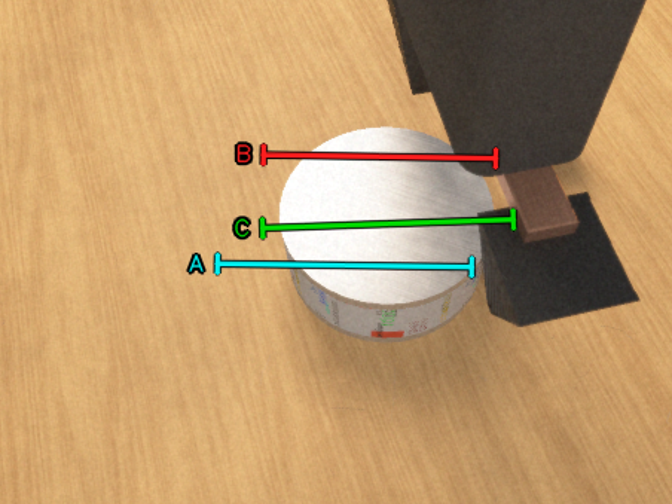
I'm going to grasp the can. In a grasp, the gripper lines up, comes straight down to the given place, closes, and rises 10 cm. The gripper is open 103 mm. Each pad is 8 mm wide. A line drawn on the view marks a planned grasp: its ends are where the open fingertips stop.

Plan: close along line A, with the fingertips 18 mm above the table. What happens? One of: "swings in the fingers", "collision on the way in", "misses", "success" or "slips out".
collision on the way in
